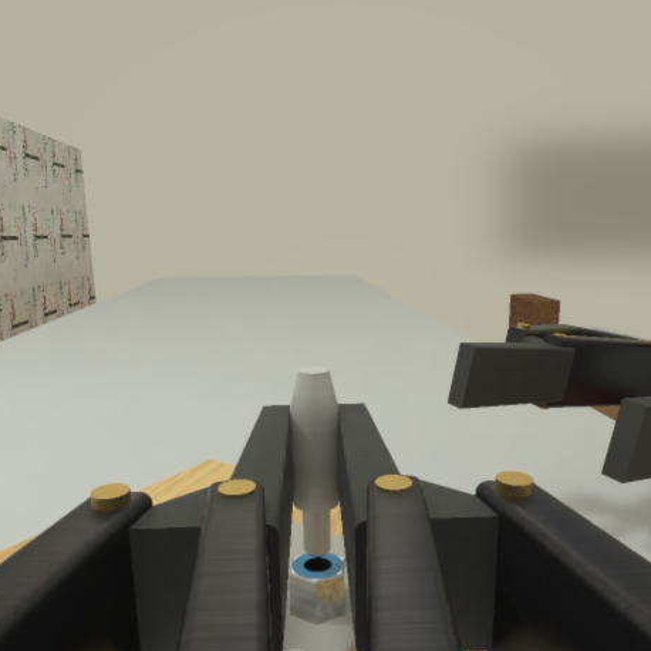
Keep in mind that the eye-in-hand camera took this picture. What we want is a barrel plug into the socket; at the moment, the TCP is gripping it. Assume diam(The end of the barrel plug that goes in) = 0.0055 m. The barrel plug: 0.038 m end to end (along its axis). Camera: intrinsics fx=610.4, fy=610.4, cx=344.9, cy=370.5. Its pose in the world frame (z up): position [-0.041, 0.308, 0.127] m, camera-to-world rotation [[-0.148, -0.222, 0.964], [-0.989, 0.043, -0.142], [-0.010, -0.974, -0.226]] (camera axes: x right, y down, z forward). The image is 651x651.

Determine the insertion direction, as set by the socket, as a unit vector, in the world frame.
[0.00, 0.00, -1.00]
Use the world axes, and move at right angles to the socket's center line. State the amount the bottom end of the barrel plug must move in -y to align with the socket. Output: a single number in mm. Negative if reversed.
0.2
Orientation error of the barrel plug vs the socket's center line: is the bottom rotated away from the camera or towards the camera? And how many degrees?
0 degrees
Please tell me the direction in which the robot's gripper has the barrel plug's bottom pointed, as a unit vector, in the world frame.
[0.00, 0.00, -1.00]
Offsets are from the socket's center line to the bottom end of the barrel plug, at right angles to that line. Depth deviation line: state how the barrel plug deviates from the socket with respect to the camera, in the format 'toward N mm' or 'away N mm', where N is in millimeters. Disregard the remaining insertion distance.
toward 2.3 mm
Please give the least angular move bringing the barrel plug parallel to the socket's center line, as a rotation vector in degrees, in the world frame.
[0, 0, 0]
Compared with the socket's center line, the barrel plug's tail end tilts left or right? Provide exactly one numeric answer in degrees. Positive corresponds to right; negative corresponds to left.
0
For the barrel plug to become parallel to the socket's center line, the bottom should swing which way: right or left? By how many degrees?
0 degrees
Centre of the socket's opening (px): (317, 564)
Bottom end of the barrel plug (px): (317, 552)
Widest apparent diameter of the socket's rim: 28 px
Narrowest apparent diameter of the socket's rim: 15 px
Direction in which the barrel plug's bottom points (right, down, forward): [0.01, 0.97, 0.23]
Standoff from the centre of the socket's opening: 4.2 mm
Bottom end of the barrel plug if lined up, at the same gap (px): (317, 546)
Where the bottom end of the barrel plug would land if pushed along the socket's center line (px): (317, 570)
